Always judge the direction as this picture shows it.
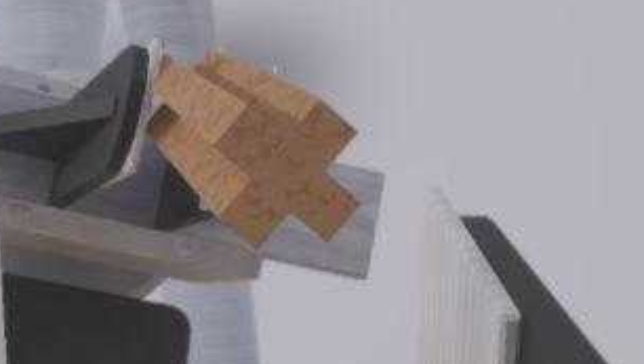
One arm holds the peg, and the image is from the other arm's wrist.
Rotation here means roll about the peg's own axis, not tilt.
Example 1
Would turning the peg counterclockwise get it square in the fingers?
yes
